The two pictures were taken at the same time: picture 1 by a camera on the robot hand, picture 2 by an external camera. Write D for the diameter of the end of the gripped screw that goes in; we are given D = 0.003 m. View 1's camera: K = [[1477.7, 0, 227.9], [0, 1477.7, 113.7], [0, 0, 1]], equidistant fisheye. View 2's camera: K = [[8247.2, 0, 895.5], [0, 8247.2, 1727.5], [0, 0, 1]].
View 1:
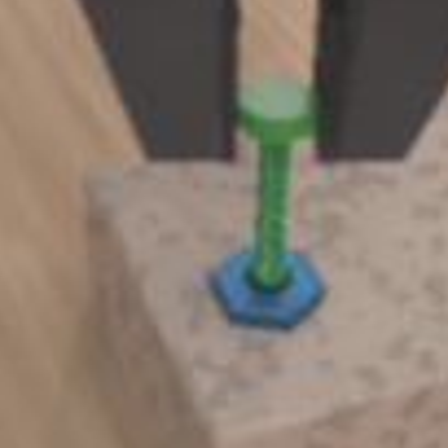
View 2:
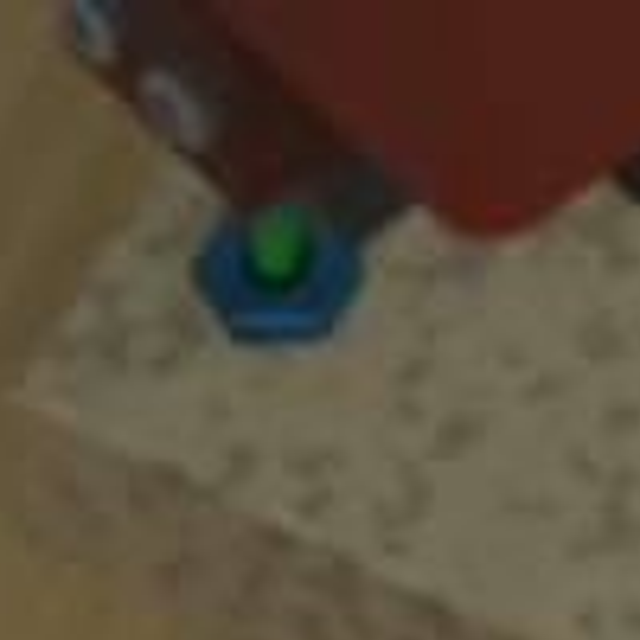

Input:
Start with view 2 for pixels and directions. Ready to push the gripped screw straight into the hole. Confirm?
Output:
Yes. It's lined up and straight, so push it straight in.
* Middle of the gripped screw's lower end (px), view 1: (268, 275)
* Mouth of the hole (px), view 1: (268, 276)
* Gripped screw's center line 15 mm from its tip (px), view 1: (274, 152)
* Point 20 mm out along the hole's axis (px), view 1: (276, 108)
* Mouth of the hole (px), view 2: (277, 257)
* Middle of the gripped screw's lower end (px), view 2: (276, 256)
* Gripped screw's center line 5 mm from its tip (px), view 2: (273, 212)
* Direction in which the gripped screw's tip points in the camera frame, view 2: [-0.02, 0.40, 0.92]
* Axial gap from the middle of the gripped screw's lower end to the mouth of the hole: 0.2 mm
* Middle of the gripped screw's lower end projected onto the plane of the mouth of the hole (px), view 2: (277, 257)
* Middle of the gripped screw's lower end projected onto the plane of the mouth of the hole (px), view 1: (268, 276)
